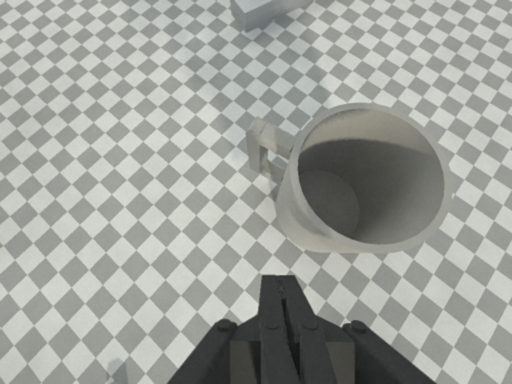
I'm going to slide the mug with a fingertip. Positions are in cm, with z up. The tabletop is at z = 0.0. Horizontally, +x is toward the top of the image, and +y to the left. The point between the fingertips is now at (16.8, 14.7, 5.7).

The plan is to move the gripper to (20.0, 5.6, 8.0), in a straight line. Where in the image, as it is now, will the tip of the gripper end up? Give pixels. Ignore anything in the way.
(483, 223)

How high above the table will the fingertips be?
8.0 cm

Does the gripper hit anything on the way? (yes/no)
yes

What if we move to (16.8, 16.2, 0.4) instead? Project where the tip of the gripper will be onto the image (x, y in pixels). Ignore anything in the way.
(252, 278)

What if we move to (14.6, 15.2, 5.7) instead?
(269, 339)

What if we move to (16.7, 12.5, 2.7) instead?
(308, 283)

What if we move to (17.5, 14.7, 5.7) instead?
(277, 276)

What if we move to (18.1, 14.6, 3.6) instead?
(277, 263)

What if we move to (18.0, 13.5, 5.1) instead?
(298, 266)

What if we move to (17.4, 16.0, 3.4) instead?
(254, 273)
